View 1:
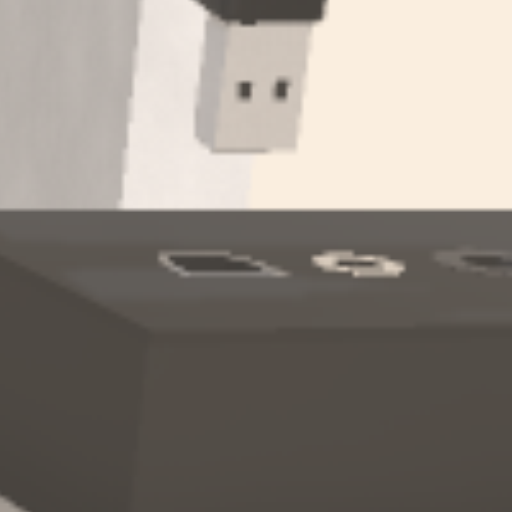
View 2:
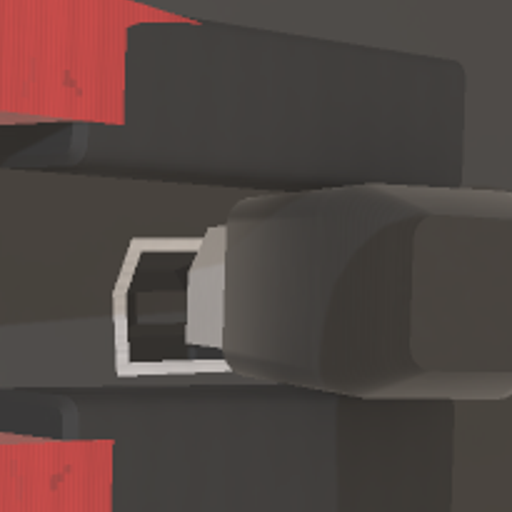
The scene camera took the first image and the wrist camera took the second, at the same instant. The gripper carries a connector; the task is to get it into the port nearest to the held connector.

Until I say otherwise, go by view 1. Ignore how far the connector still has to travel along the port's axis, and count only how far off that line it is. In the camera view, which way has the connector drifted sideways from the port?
To the right

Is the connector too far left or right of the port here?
right

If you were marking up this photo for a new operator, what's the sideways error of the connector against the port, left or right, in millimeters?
Right, 0.8 mm

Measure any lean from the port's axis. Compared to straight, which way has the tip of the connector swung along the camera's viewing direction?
Away from the camera
